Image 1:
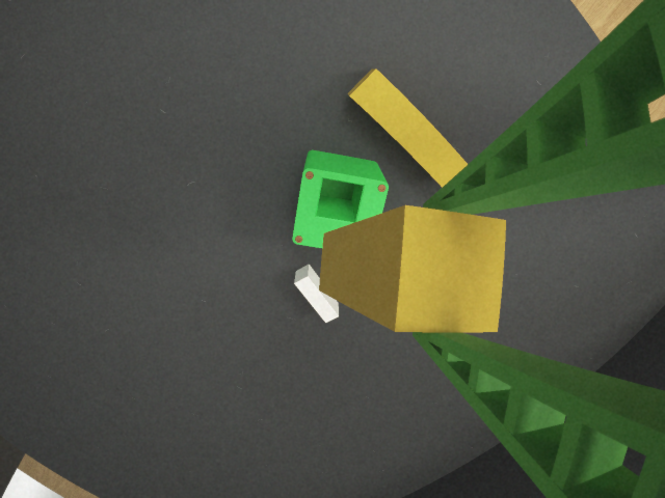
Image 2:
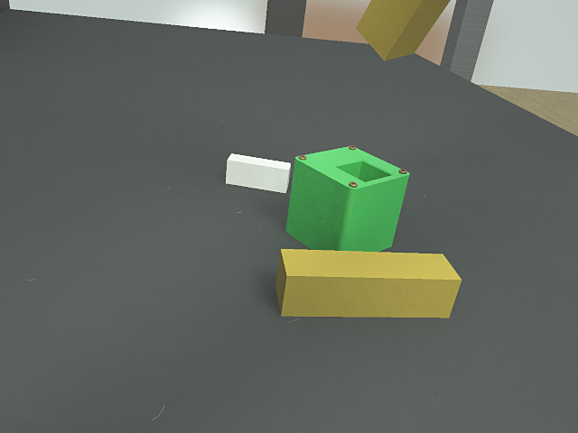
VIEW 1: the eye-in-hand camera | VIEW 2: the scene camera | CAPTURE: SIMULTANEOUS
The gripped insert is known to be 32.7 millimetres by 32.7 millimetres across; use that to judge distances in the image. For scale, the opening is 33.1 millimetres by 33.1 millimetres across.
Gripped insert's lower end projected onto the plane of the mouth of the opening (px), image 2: [359, 170]
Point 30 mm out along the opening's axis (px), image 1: [340, 215]
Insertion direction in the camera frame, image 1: [0.00, -0.45, 0.89]
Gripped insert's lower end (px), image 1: [349, 264]
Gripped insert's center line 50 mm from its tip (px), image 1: [375, 266]
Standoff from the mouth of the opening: 99.4 mm
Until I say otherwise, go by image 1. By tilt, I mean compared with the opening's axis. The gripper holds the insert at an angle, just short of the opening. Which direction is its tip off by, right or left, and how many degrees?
Left, 13 degrees
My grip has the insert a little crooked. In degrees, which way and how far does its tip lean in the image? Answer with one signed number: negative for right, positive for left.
13°
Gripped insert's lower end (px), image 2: [385, 41]
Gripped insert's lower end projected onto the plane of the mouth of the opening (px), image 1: [342, 203]
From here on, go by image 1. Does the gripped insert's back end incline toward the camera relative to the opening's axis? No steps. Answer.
Yes
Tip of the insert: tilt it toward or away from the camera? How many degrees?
Toward, 27°
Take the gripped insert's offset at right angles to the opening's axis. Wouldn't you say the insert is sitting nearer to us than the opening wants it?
No
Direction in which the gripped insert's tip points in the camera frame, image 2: [-0.34, 0.53, 0.78]
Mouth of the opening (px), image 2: [363, 170]
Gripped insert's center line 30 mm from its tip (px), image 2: [407, 5]
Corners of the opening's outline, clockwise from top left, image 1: [322, 178], [363, 185], [355, 223], [316, 216]
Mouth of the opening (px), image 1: [339, 201]
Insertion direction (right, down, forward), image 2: [-0.12, 0.88, 0.46]
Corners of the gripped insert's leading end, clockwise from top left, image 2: [355, 28], [386, 22], [413, 53], [383, 60]
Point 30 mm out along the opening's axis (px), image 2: [370, 134]
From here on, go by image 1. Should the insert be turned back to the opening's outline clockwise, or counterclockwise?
clockwise
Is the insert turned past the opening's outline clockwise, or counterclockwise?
counterclockwise
